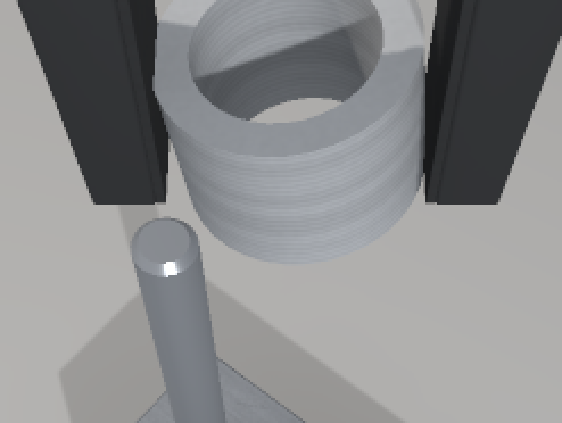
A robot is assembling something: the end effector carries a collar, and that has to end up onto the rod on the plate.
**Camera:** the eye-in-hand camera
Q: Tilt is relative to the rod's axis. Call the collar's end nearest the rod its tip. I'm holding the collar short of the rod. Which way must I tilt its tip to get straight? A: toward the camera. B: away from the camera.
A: B
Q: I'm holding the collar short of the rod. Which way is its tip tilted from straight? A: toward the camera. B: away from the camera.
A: A
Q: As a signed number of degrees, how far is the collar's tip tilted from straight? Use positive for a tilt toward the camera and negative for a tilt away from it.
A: +2°
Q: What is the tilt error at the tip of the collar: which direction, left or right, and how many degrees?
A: Right, 7°
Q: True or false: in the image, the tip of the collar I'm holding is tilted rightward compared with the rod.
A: True
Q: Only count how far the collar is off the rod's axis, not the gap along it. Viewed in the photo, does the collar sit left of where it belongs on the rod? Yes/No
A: No
